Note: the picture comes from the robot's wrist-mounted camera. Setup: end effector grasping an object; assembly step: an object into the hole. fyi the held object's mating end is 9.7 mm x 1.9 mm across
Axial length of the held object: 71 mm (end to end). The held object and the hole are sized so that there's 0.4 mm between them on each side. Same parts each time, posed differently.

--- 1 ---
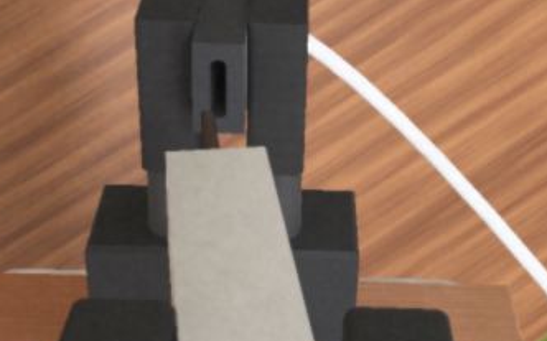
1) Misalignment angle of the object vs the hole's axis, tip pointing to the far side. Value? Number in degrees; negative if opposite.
+2
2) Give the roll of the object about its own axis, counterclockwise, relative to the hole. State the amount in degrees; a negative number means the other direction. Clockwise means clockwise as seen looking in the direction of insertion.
0
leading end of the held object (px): (207, 138)
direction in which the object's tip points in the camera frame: [-0.16, -0.40, 0.90]

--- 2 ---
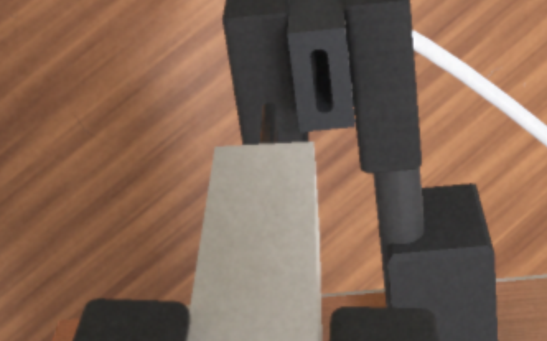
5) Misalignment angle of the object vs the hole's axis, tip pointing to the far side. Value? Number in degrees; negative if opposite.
-3
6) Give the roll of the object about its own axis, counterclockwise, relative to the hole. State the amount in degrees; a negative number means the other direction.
-3
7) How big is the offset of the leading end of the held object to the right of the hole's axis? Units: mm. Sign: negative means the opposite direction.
-7.1
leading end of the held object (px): (271, 131)
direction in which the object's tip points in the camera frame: [0.00, -0.42, 0.91]

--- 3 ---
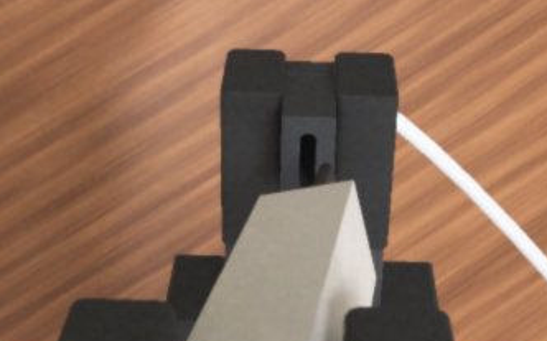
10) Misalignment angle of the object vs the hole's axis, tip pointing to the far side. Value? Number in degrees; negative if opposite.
+8
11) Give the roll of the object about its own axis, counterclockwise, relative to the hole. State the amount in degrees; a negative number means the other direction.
+15
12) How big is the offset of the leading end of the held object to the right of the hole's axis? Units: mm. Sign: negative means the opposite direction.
+3.7
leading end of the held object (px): (332, 192)
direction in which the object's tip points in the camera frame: [0.15, -0.24, 0.96]

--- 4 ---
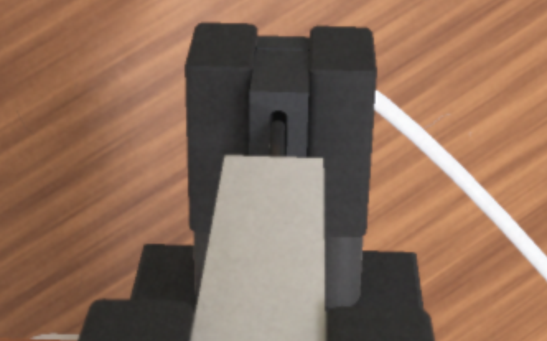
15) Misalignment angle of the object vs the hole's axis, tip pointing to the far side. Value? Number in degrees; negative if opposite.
0
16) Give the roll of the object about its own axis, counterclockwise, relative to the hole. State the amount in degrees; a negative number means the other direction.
0
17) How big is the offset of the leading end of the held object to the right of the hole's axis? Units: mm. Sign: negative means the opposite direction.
0.0
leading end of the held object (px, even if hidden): (277, 149)
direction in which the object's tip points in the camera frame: [0.01, -0.36, 0.93]

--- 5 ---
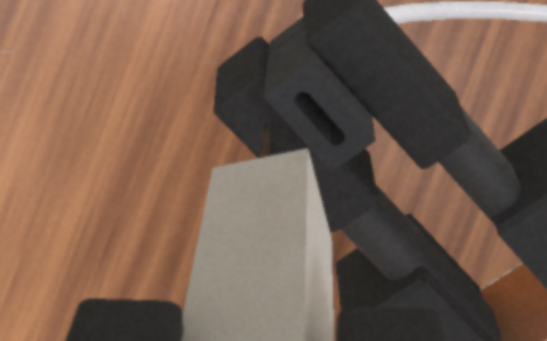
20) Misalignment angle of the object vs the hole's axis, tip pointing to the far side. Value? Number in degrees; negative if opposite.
0
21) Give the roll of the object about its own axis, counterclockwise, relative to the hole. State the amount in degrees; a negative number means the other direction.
-26
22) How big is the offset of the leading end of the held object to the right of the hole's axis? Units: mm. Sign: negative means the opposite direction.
-6.1
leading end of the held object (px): (277, 149)
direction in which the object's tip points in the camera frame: [0.01, -0.36, 0.93]

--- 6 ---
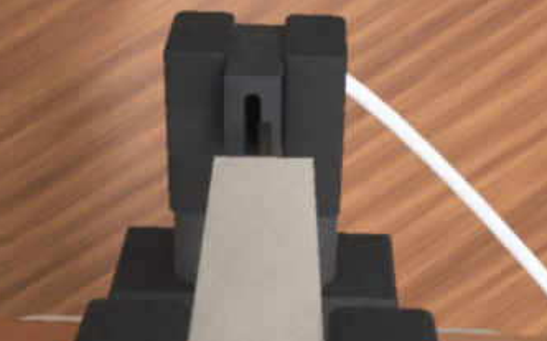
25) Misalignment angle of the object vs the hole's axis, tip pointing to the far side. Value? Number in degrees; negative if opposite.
0
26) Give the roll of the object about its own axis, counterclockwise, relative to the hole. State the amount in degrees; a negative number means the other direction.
0
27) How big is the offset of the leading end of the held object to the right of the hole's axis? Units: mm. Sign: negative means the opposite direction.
+2.4
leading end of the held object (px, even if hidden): (265, 150)
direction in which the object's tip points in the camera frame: [-0.02, -0.36, 0.93]

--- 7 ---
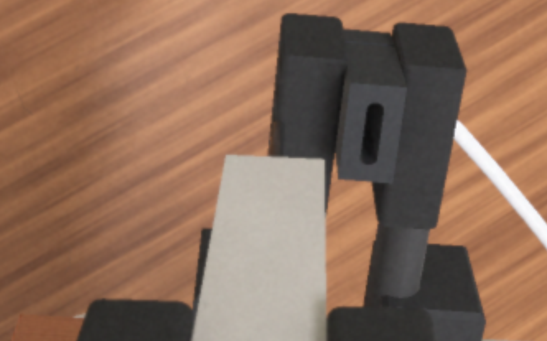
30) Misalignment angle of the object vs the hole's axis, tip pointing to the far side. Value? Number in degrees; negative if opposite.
+1
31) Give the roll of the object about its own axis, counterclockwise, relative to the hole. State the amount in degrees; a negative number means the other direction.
+3
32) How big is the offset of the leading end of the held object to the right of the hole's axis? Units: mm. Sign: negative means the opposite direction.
-14.1
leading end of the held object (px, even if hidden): (277, 149)
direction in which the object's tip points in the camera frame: [0.01, -0.36, 0.93]

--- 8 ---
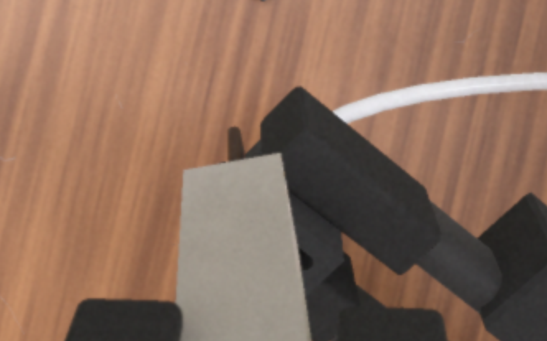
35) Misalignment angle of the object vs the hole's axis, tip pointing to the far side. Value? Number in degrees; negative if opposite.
0
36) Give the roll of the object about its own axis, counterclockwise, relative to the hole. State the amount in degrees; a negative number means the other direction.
-38
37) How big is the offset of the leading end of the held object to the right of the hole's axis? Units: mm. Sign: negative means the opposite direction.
-7.7
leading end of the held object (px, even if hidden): (238, 155)
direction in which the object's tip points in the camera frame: [-0.08, -0.35, 0.93]
